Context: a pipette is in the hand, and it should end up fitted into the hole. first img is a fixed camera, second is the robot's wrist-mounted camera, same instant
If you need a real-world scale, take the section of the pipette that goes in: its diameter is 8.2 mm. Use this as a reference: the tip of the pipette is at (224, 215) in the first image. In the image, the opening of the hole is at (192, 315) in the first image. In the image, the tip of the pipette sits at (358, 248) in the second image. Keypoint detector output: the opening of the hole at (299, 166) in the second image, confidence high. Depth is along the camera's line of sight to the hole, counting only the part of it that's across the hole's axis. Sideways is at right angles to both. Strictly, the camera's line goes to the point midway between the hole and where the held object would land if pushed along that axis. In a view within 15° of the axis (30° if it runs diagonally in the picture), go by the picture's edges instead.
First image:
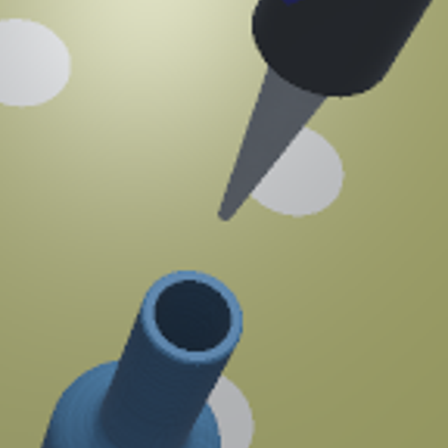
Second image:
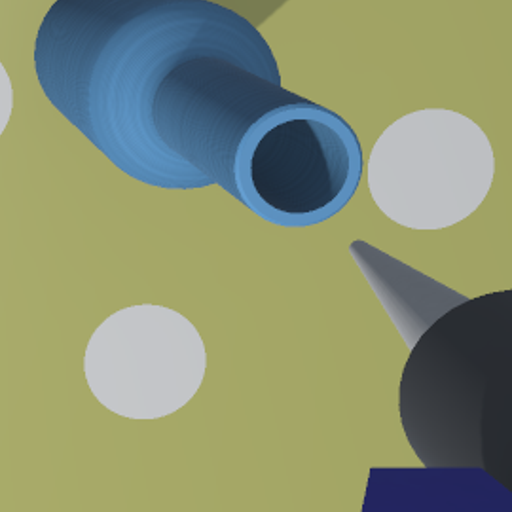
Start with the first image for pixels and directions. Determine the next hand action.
Swing the pipette's rear end 3° left and 5° to the near side, pivoting on its leading end. Move the pipette 2 mm right and 3 mm to the near side. Then push it straight in.
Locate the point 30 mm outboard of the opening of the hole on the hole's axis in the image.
(243, 204)
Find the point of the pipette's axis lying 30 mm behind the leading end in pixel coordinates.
(305, 67)
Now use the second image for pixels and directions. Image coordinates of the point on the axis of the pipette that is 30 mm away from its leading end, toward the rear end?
(486, 368)
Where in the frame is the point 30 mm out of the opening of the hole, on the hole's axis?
(426, 243)
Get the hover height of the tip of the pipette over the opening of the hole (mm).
21 mm
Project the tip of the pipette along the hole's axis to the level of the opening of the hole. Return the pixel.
(280, 194)
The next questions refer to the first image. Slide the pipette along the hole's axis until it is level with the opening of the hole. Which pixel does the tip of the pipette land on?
(191, 290)
